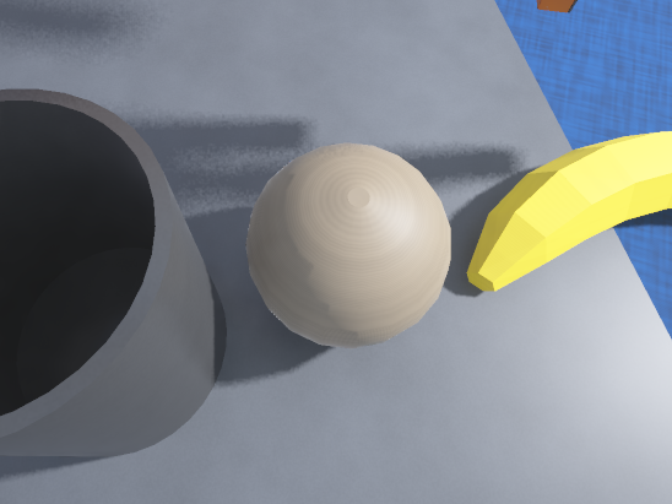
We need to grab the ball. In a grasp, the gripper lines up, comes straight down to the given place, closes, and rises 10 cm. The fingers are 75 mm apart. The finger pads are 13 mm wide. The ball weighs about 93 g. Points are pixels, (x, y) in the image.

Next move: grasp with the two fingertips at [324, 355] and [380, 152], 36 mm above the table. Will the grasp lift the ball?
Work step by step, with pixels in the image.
Way in: clear.
The fingers overlap it by 31 mm from their tips.
Width at the pads: 66 mm
Once gripped, the pads press on it about 10° from head-on.
Weight: about 93 g
Center of mass: [346, 244], 3 mm horizontally from the middle of where it's gripped
The pads can hold that.
Answer: Yes.
